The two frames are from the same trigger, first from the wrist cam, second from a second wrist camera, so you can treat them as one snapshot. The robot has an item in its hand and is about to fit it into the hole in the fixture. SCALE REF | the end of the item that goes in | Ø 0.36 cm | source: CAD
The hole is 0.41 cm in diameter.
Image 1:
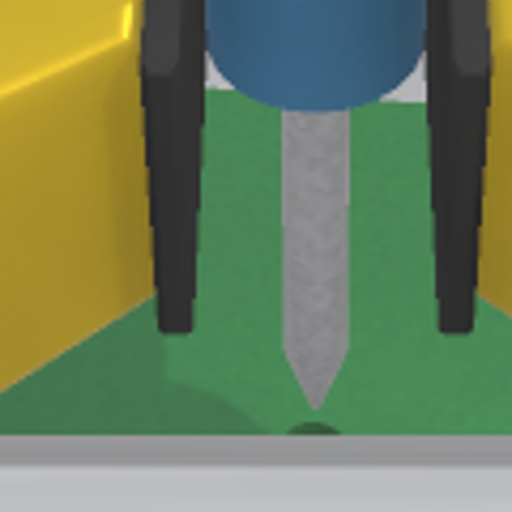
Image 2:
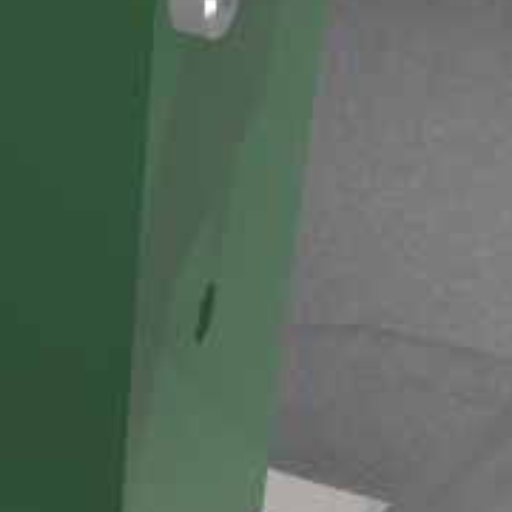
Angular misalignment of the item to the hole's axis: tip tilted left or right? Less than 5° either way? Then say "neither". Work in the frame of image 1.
neither

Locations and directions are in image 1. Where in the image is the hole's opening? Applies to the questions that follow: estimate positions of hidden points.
x=312, y=450

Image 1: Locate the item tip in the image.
x=315, y=406

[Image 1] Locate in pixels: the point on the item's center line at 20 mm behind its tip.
x=315, y=174

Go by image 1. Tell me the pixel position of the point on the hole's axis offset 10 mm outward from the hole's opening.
x=312, y=344

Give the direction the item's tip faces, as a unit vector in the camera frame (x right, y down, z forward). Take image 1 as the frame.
[0.00, 0.75, 0.66]

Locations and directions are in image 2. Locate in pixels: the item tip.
x=274, y=330

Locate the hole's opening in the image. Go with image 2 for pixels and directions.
x=205, y=312

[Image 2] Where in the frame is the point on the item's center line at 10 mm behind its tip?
x=431, y=366

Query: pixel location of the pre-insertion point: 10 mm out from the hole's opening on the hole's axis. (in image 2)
x=365, y=349

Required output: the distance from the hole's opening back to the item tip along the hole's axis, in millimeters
4

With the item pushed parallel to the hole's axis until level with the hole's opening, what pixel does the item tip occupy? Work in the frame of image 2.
x=205, y=314

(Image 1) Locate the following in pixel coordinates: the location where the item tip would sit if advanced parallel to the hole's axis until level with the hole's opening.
x=315, y=450
